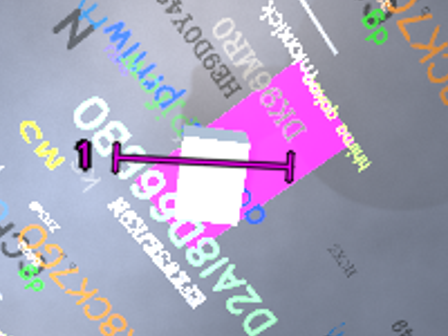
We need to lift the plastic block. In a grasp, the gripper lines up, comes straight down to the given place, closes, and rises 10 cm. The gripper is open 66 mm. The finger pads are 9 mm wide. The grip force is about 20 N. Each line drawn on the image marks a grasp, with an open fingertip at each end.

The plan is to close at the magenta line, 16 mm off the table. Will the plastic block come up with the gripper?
Yes
